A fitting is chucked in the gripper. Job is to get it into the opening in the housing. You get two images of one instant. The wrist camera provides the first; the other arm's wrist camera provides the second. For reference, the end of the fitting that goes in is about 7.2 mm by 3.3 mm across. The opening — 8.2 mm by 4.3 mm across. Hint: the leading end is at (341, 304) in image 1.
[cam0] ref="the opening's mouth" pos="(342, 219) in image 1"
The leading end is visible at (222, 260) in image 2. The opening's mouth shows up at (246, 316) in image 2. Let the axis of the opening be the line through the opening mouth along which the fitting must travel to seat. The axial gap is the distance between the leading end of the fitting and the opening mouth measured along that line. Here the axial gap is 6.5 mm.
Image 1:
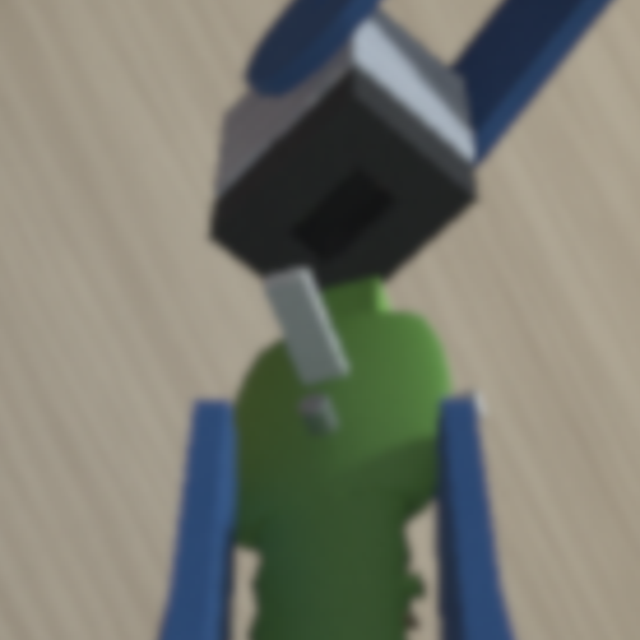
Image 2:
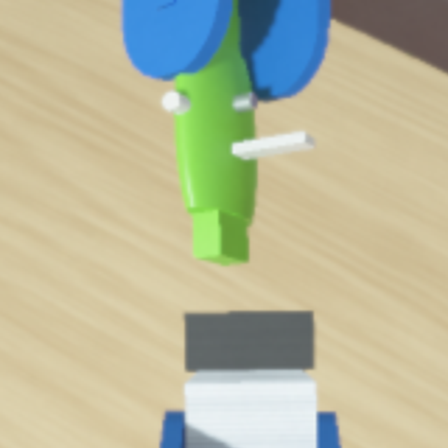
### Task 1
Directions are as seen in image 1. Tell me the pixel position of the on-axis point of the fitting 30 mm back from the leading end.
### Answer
(330, 574)
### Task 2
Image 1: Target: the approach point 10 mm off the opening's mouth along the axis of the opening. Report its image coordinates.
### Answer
(342, 284)
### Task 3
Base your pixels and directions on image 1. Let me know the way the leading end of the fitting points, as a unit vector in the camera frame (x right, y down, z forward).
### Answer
[0.00, -0.65, 0.76]
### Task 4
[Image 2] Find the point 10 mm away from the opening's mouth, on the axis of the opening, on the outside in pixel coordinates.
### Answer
(245, 226)
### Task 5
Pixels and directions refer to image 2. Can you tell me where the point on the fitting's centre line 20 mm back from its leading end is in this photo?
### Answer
(215, 93)
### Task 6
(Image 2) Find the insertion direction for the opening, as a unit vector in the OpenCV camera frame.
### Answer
[0.02, 1.00, 0.06]
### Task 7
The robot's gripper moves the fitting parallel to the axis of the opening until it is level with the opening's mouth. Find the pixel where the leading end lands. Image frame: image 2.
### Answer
(223, 318)
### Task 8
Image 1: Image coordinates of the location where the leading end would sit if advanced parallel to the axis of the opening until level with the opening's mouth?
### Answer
(341, 260)
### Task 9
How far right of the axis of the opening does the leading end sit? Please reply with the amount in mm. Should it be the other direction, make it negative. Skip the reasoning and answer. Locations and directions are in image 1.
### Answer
-0.1
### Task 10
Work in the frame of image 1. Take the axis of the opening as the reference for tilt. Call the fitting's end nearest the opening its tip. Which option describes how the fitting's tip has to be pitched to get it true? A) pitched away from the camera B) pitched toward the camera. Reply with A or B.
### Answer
A
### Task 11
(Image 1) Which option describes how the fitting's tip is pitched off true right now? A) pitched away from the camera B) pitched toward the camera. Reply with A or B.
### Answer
B
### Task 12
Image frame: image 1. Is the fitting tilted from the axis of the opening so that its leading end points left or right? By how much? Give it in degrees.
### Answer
Right, 1 degree
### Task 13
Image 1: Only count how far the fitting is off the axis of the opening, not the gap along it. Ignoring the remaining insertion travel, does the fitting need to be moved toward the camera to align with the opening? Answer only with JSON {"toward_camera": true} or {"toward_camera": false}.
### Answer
{"toward_camera": true}
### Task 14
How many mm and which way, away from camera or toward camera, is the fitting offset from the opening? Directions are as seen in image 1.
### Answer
3.8 mm away from the camera.
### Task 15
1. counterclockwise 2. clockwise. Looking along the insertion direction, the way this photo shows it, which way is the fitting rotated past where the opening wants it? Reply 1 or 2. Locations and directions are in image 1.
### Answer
2
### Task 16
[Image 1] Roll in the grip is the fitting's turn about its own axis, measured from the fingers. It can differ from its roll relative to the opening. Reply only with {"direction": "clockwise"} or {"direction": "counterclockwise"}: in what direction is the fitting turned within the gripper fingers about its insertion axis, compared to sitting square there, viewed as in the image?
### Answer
{"direction": "counterclockwise"}
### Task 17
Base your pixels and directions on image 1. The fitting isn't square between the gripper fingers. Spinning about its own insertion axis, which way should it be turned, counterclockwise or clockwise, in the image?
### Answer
clockwise
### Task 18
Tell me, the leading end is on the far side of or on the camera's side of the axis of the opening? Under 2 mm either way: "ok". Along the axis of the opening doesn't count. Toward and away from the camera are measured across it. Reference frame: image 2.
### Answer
Far side
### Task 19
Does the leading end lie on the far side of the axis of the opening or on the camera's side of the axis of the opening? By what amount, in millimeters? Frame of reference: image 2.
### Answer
Far side, 2.8 mm
